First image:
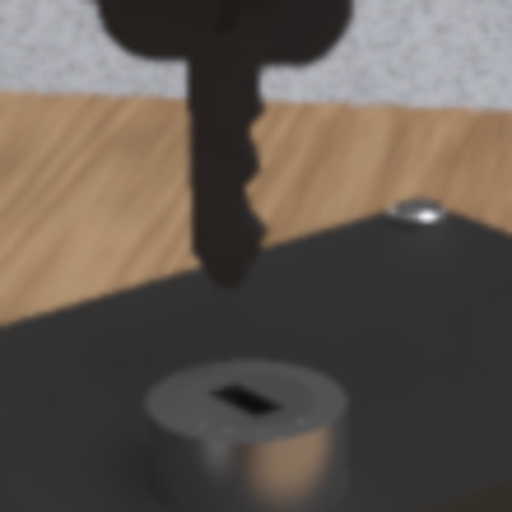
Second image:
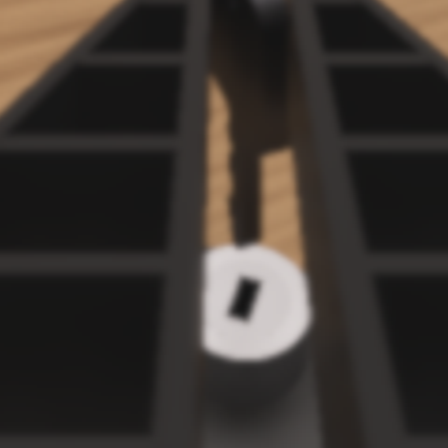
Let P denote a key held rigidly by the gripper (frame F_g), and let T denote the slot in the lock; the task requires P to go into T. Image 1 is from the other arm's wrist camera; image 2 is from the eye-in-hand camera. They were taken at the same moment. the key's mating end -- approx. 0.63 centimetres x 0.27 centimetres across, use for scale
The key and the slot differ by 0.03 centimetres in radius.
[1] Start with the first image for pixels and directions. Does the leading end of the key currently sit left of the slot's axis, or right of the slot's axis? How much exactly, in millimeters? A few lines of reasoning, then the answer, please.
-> Leading end at (231, 283), slot at (246, 400)
Gap along the axis ≈ 10.3 mm
Pushed straight in, it lands at (235, 395)
Its miss has a component of 10.6 px left
Scale that way ≈ 11.54 px/mm
Offset = 10.6 / 11.54 = 0.9 mm
Answer: left, 0.9 mm
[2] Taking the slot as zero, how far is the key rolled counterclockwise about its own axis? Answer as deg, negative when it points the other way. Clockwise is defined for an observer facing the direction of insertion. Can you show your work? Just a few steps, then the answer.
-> Across its leading end, its midline runs from (221, 283) to (242, 284)
Matched to the slot, that would run from (225, 281) to (238, 286)
So it's rolled about 36° counterclockwise
Answer: 36
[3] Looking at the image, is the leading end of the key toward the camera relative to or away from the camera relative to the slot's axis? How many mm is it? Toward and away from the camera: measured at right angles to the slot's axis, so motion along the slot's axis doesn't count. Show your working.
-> The first image: leading end at (231, 283), slot at (246, 400)
The second image: leading end at (243, 242), slot at (244, 298)
Let g be the gap along the axis, d the offset away from the first image's camera, and s the offset to the right in the first image
s ≈ -0.9 mm
In the first image it looks 9.9 mm out along the axis: 0.92 g + 0.4 d = 9.9
In the second image it looks -0.3 mm across the axis (right is positive): -0.79 d - 0.62 s = -0.3
Solving: g = 10.3 mm, d = 1.1 mm
Answer: away, 1.1 mm
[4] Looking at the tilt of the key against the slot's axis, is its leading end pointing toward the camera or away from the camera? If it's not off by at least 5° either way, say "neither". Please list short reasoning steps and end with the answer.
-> If it were straight, the key would be seen about 69° from end-on
It's seen about 70° from end-on
Its rear end leans 70 - 69 = 1° away from the camera, so its leading end points toward the camera
Answer: neither
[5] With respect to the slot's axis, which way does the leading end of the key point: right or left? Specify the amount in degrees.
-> 0°
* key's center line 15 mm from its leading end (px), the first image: (227, 116)
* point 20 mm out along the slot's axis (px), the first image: (239, 180)
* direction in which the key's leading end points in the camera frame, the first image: [0.04, 0.98, 0.18]
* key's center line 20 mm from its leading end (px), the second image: (244, 110)
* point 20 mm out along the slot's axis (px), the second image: (249, 170)
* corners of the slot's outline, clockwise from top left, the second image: (239, 274), (263, 281), (249, 324), (225, 317)
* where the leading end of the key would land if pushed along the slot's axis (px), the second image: (241, 308)
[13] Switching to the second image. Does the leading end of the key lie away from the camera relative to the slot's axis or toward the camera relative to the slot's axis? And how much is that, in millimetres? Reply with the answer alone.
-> toward, 1.4 mm
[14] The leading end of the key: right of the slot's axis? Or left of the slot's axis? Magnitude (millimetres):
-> left, 0.3 mm
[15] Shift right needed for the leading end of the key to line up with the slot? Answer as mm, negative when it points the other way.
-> 0.3
